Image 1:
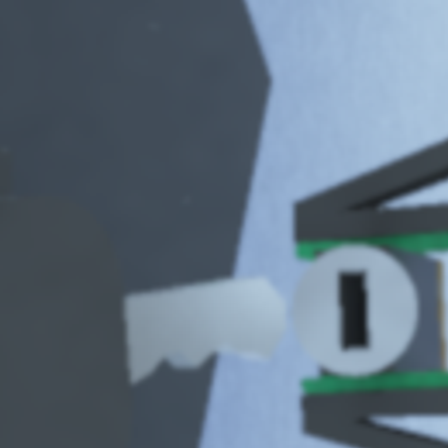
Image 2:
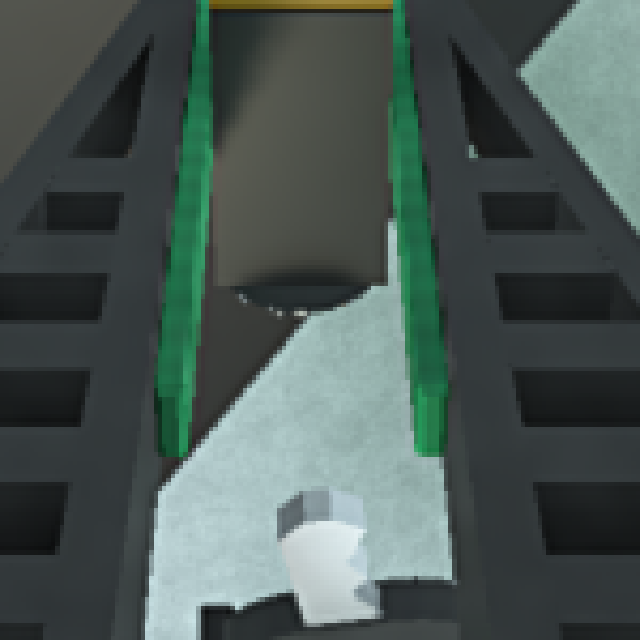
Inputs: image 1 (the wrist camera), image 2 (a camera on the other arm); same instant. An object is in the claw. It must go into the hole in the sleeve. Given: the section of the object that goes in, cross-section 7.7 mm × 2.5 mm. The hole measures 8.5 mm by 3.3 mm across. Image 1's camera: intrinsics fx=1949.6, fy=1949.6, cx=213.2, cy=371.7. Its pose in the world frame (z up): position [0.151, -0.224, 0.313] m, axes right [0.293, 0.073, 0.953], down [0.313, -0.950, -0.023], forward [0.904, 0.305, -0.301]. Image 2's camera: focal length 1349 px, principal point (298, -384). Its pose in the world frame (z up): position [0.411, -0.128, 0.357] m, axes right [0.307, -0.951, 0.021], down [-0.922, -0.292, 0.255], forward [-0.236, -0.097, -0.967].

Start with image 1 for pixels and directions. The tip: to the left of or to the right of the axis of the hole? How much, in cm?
Left, 0.04 cm
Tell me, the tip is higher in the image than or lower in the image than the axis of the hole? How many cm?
Lower, 0.13 cm
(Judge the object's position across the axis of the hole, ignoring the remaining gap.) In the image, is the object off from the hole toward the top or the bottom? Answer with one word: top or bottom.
bottom
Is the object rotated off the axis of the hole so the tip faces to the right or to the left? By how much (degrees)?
Right, 19°
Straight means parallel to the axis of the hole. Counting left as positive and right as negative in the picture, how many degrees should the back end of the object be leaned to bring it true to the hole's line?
-19°
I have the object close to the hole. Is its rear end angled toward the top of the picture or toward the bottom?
Bottom
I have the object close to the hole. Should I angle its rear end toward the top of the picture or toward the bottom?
Top
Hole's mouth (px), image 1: (353, 310)
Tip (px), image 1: (275, 315)
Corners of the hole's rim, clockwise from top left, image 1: (337, 271), (367, 269), (370, 349), (340, 351)
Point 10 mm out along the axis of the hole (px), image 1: (328, 307)
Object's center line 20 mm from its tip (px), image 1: (135, 341)
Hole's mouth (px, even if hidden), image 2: (301, 248)
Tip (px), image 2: (317, 505)
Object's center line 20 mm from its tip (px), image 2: (341, 593)
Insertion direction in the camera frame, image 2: [0.00, -0.96, -0.28]
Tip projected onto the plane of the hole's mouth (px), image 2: (317, 244)
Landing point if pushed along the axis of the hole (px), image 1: (350, 323)
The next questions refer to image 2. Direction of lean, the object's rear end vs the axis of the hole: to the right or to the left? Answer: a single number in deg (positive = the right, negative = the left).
7
